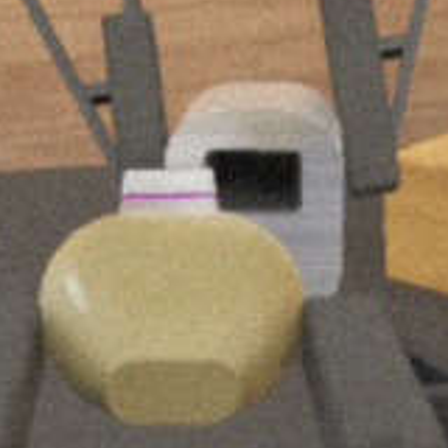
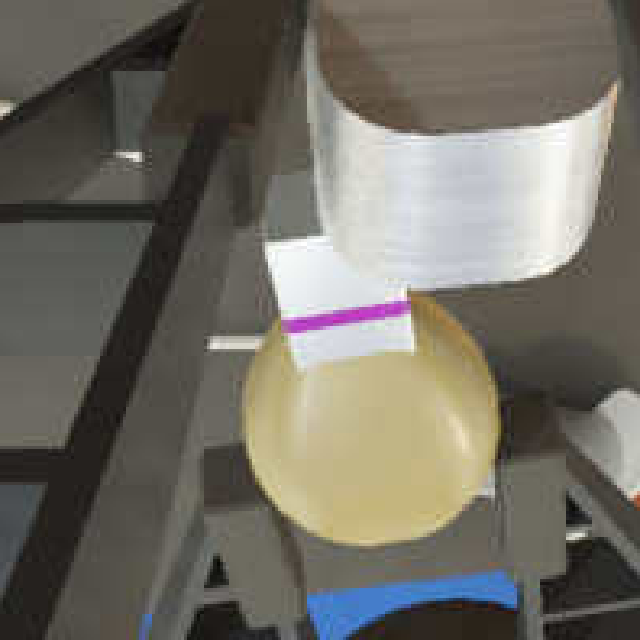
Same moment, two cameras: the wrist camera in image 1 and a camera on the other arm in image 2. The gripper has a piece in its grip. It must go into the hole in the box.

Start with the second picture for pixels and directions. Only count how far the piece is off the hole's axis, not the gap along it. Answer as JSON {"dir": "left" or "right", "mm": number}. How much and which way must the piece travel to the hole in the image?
{"dir": "right", "mm": 11}

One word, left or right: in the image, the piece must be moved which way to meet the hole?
right

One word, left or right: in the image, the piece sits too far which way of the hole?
left

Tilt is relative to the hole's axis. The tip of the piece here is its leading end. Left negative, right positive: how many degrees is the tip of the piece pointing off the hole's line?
-6.8°

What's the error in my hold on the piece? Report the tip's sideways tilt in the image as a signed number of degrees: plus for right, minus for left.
-6.8°

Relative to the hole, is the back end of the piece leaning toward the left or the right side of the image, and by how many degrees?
Toward the right side, 6.8 degrees
